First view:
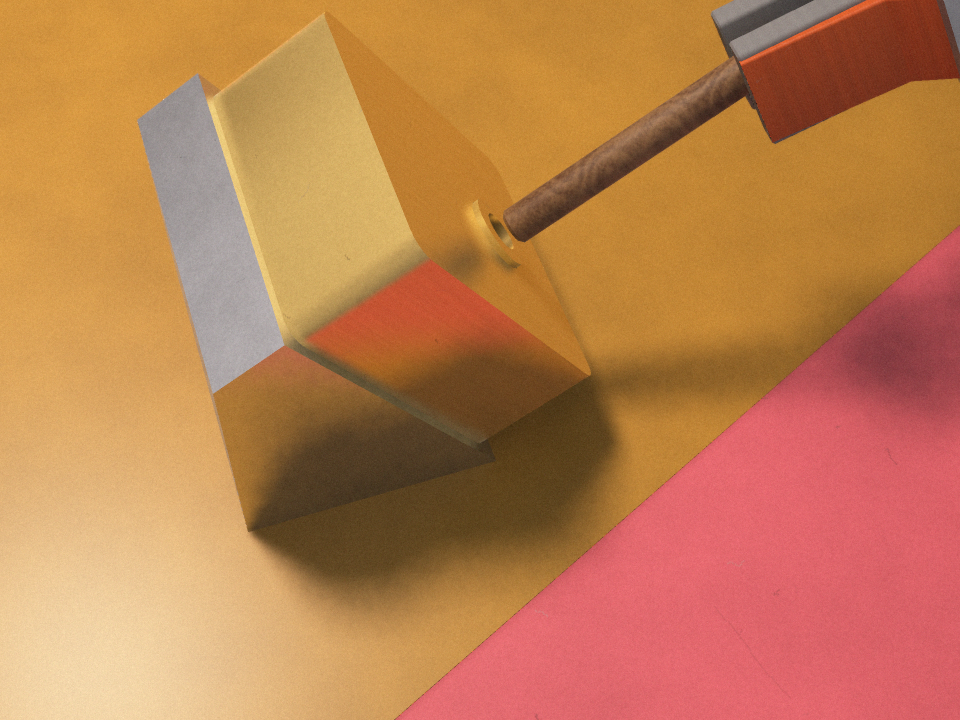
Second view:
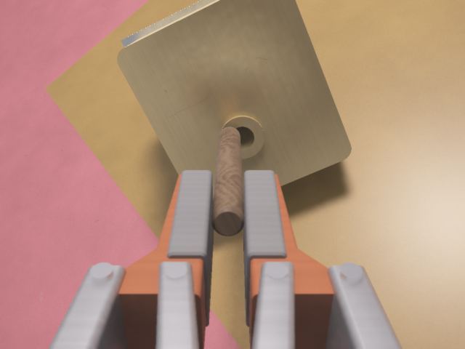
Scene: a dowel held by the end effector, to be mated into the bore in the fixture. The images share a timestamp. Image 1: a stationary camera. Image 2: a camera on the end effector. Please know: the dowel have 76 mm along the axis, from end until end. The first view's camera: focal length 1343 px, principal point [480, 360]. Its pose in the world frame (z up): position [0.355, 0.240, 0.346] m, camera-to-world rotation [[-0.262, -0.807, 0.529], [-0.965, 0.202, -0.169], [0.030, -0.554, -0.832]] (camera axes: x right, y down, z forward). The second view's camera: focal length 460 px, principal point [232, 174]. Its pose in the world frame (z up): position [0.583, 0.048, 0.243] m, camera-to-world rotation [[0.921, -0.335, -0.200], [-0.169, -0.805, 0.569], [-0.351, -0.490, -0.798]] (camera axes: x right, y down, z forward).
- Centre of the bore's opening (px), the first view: [501, 231]
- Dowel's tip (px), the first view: [511, 228]
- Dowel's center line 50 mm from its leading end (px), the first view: [689, 109]
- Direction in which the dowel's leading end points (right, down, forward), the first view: [-0.81, 0.52, 0.28]
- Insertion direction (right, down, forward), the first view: [-0.81, 0.52, 0.28]
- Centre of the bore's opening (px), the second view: [242, 138]
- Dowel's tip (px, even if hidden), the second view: [229, 136]
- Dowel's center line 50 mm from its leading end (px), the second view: [228, 184]
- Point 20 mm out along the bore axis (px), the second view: [243, 154]
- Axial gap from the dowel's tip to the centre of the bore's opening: 3.8 mm
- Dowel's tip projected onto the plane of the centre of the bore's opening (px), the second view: [229, 133]
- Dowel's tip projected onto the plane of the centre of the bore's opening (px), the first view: [498, 237]
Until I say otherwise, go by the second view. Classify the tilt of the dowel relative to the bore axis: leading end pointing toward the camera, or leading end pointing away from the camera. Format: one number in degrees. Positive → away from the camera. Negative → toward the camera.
0
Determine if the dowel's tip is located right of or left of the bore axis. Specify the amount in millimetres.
Left, 5.4 mm
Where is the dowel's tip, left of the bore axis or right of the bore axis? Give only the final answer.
Left
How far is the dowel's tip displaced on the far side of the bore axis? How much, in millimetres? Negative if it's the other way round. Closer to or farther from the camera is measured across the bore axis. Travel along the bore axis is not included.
-2.1
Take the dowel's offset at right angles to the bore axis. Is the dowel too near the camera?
Yes
